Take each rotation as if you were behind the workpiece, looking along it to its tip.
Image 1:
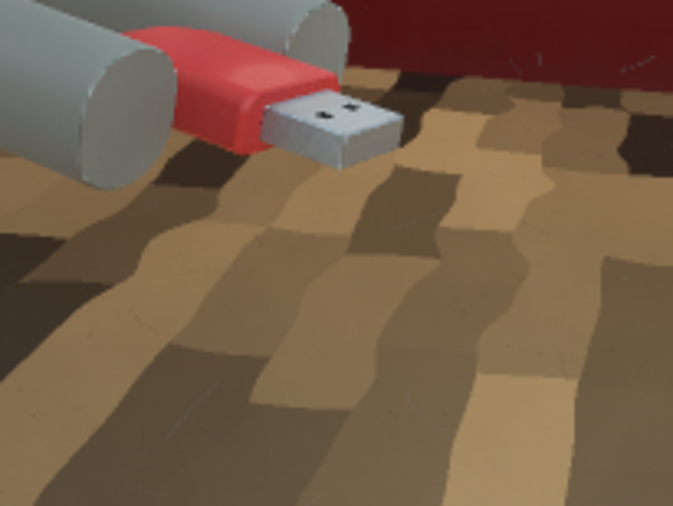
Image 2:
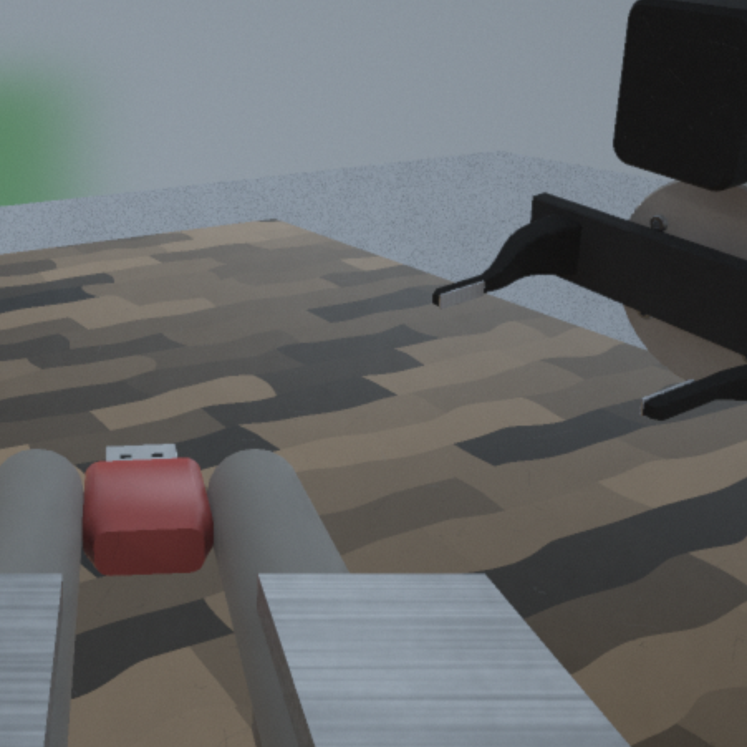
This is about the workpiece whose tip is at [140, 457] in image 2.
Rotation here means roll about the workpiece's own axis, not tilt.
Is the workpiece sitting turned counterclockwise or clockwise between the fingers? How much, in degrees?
counterclockwise, 2.6°
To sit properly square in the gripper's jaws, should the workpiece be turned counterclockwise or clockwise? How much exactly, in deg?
clockwise, 2.6°
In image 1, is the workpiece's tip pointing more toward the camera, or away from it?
toward
